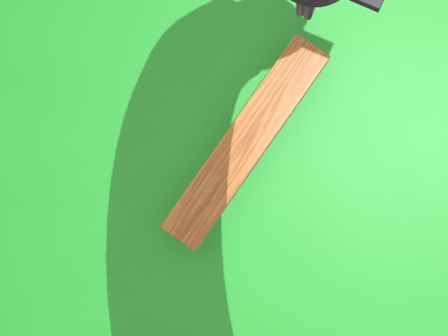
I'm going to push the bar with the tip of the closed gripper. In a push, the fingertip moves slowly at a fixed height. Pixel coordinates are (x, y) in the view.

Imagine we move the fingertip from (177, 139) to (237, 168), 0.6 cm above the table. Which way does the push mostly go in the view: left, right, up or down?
right

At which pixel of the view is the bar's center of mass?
(246, 141)

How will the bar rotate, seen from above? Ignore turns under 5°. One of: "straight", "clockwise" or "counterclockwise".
counterclockwise
